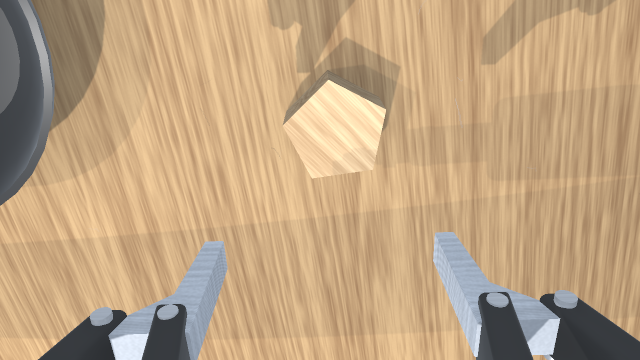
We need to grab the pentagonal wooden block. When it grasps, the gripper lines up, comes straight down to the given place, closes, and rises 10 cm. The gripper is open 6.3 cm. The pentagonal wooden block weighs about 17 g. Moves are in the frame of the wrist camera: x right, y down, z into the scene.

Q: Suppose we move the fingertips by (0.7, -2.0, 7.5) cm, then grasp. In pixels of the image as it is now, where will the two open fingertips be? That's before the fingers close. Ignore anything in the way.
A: (274, 186) and (408, 180)

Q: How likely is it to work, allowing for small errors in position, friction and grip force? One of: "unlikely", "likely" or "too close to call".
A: unlikely

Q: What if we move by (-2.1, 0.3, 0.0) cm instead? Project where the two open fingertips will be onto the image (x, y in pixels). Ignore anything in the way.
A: (157, 266) and (365, 257)

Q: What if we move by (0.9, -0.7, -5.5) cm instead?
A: (213, 268) and (565, 254)

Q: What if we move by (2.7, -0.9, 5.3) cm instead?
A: (315, 213) and (465, 207)

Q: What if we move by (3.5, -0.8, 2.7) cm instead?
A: (337, 221) and (511, 214)

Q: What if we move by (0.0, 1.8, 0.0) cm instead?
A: (225, 313) and (434, 306)

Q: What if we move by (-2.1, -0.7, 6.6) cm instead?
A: (210, 215) and (349, 210)

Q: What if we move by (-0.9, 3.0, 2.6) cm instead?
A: (217, 324) and (391, 318)

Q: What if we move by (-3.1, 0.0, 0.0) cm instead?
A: (122, 255) and (330, 247)
